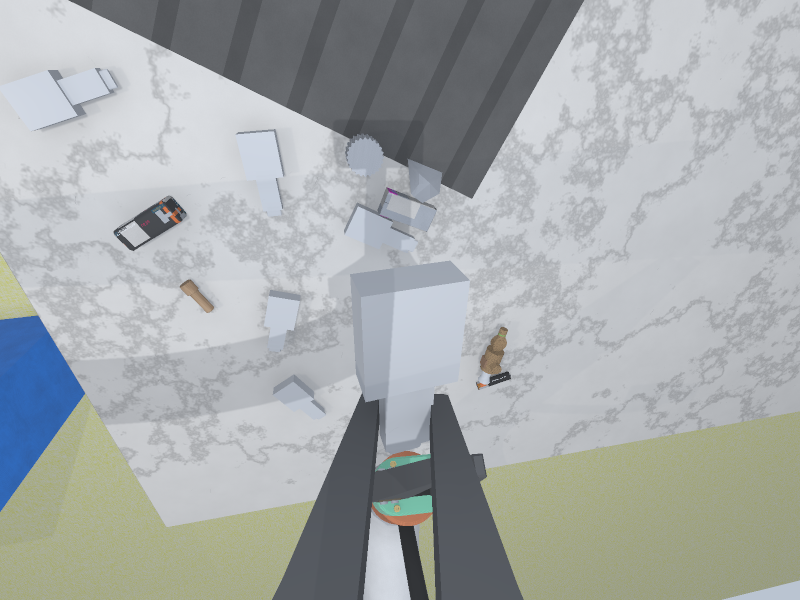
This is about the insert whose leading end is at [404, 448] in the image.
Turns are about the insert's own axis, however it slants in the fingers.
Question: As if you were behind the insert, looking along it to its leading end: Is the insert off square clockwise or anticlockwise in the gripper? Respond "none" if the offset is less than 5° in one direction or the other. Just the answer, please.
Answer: anticlockwise

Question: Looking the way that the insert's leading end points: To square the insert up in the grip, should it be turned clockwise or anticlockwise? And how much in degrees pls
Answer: clockwise, 20°
